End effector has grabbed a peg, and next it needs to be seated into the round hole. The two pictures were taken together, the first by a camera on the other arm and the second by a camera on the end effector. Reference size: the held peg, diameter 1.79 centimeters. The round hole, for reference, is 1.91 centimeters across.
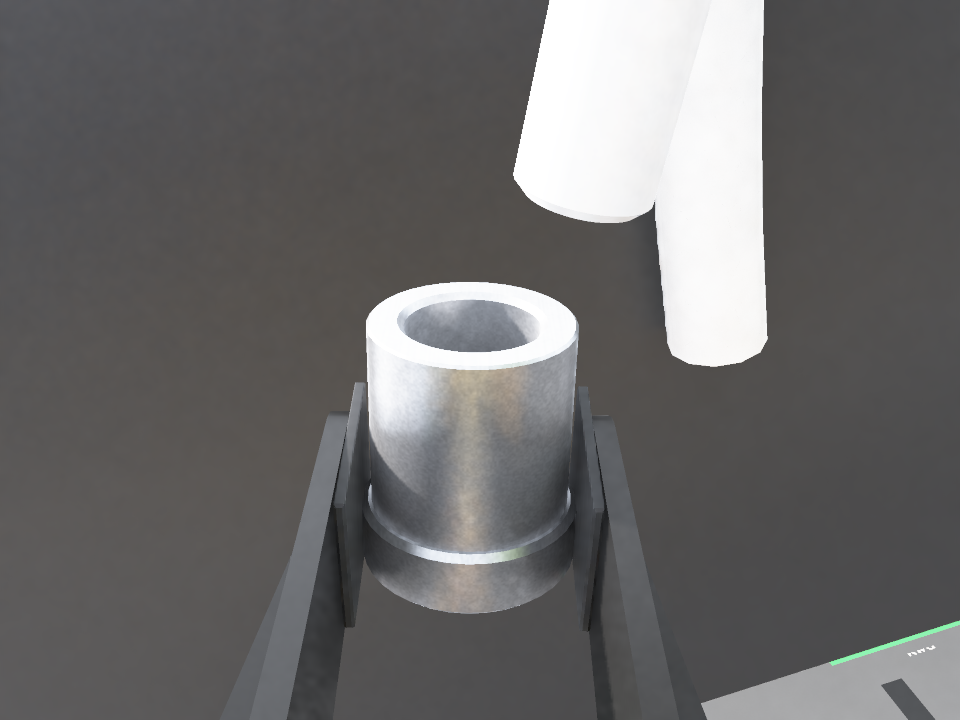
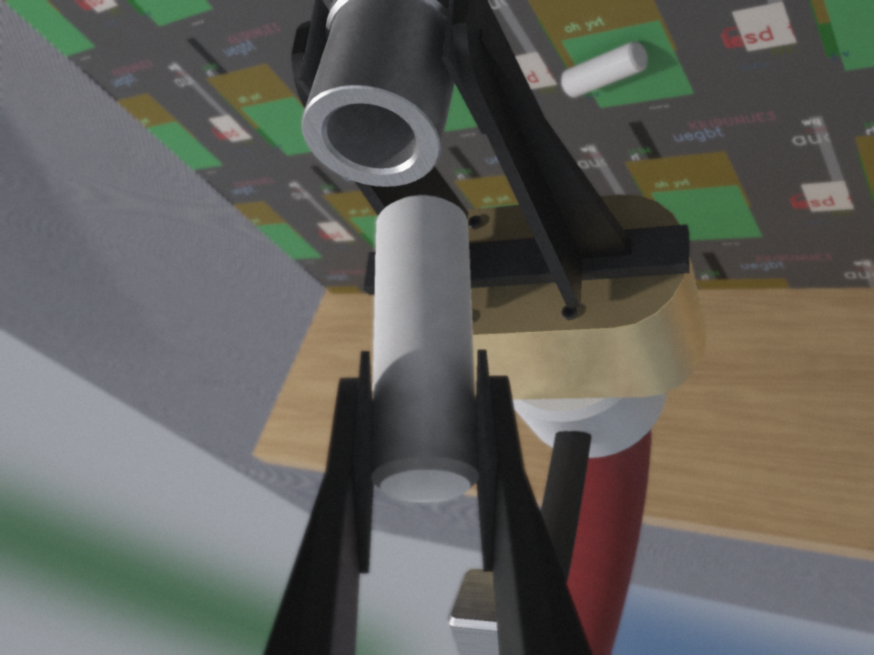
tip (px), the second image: [422, 219]
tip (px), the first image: [580, 198]
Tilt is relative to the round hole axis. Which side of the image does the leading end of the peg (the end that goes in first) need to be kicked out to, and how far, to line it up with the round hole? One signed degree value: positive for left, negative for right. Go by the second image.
-10°
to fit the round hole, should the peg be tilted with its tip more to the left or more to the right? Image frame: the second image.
right
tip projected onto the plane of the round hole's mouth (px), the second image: [437, 148]
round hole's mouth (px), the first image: [472, 319]
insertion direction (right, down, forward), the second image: [0.16, -0.84, 0.52]
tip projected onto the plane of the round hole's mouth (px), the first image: [571, 335]
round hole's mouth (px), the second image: [370, 140]
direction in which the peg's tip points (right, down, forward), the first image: [-0.18, 0.85, 0.49]
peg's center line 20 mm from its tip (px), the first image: [620, 38]
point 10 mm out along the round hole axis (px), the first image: [473, 251]
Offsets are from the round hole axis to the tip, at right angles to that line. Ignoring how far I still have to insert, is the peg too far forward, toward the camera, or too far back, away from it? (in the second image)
It's too far forward.
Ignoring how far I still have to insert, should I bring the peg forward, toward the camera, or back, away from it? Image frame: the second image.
I should bring it back.
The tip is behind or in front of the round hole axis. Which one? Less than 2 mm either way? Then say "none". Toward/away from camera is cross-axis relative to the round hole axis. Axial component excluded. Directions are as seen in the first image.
in front
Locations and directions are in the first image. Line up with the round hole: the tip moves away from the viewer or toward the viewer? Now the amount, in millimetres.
away, 4 mm
